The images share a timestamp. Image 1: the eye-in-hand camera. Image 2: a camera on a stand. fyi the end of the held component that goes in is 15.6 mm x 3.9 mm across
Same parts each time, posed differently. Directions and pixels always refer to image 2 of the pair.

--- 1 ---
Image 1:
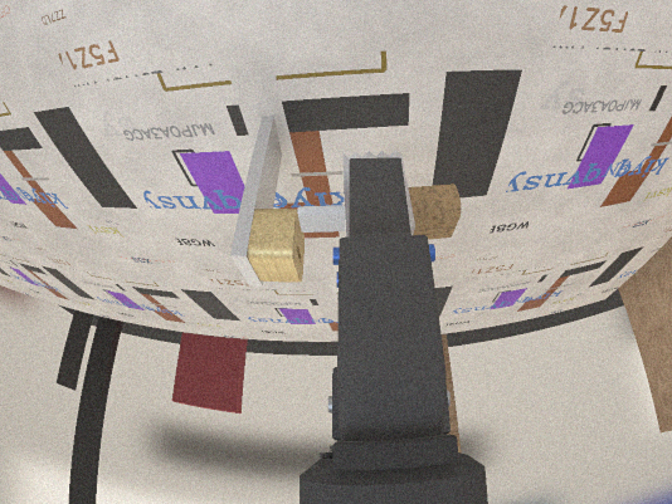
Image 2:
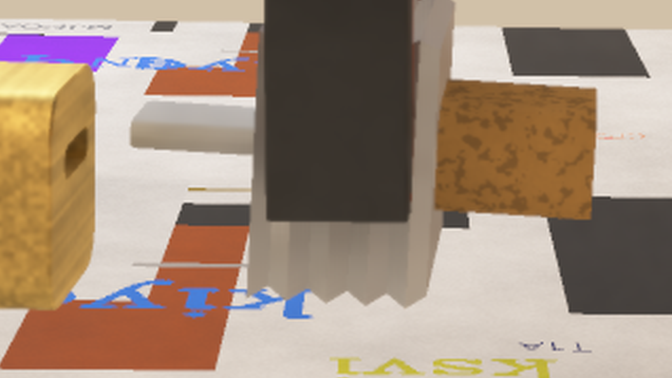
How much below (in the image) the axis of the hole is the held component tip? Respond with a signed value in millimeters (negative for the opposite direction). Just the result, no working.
-3.8
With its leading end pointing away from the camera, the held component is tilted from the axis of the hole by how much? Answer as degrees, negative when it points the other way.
0

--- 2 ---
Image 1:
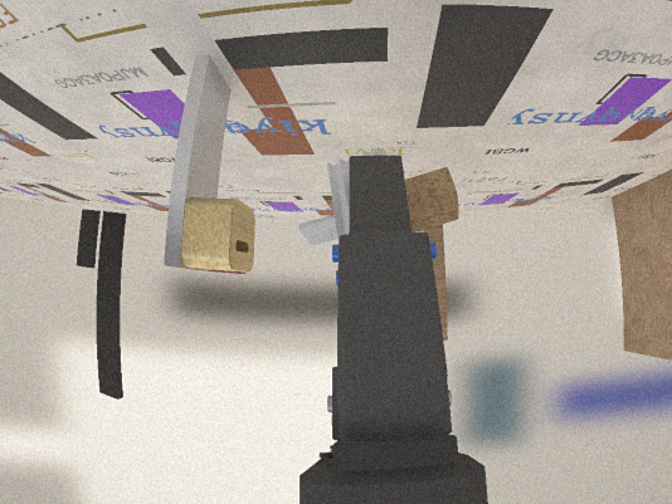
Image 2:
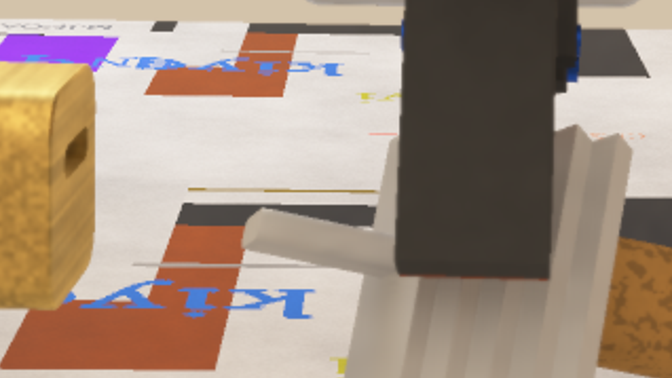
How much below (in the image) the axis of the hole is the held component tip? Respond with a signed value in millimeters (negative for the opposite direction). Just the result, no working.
8.7
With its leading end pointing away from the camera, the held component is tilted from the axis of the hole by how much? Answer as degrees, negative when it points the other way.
-13

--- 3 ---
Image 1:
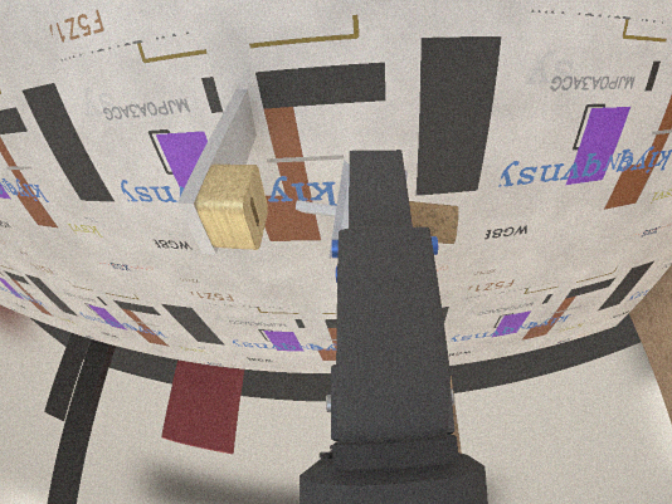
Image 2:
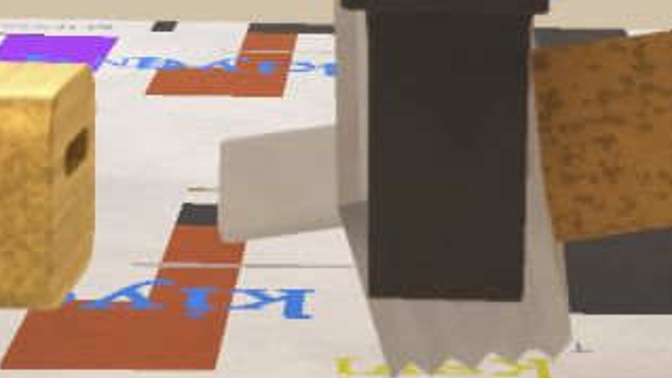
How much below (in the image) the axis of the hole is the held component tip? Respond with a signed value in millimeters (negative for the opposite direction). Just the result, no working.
4.4
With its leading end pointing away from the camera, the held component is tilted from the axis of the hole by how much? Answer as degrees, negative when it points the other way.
4

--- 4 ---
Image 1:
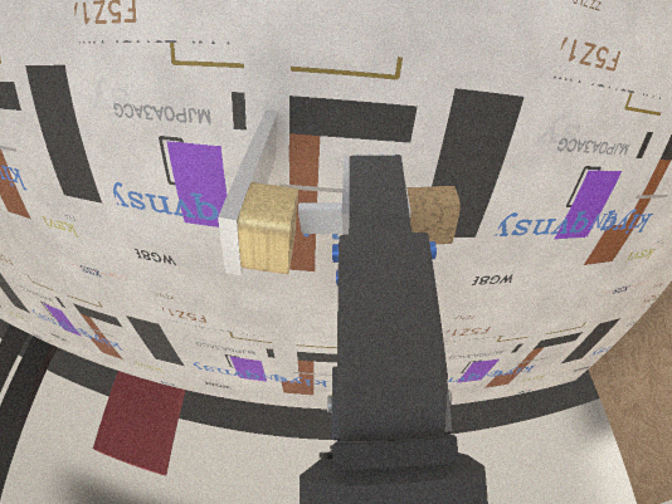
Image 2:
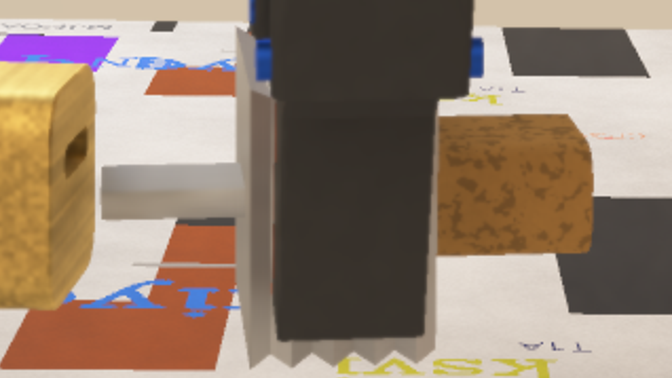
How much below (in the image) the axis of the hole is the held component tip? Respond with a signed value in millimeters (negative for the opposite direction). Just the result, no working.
4.9
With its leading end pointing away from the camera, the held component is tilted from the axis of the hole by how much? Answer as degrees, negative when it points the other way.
-9

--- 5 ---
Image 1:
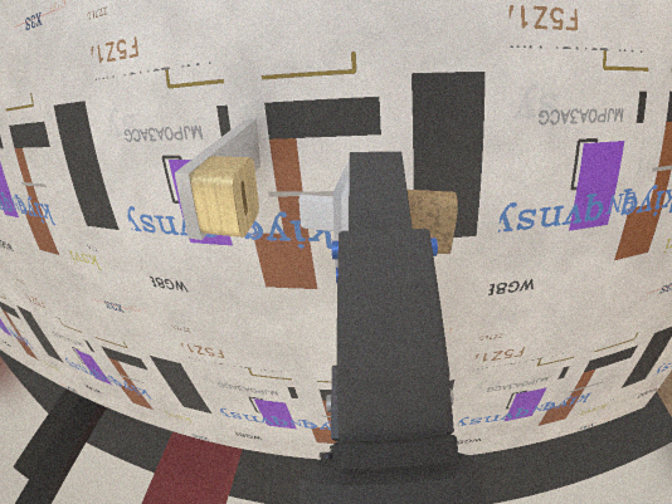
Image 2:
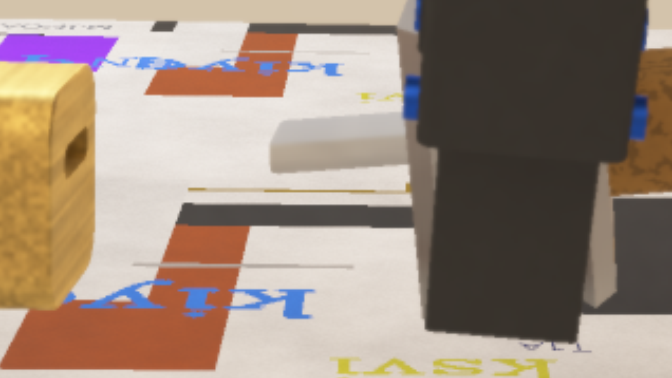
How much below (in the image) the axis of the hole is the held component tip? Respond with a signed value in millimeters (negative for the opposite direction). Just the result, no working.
-1.3
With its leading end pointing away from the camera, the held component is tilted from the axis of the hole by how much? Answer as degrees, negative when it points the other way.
2

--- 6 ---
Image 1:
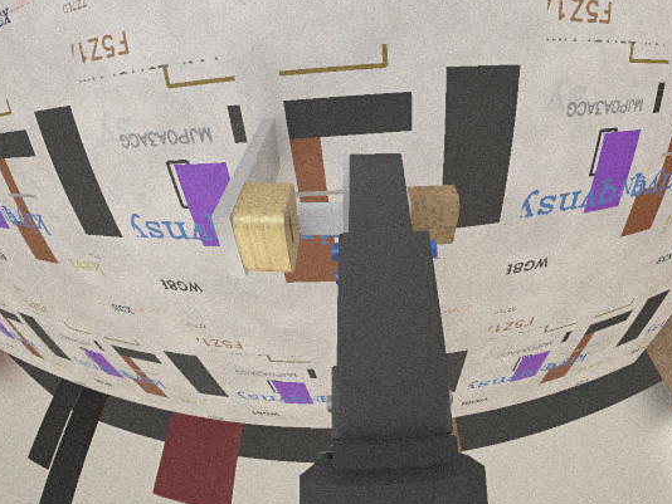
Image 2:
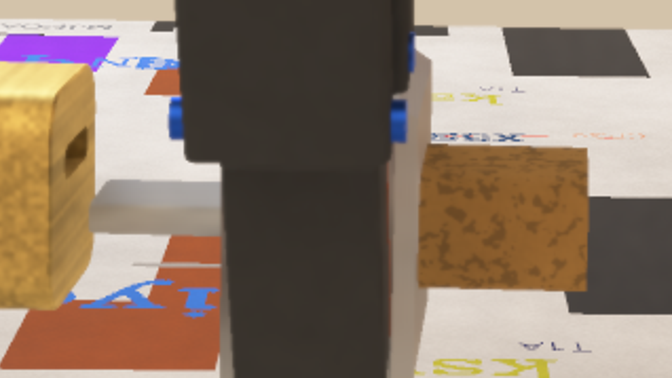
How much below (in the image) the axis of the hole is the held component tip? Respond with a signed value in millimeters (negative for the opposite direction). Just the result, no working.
6.5
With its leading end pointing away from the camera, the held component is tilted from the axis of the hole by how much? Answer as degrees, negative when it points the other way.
0
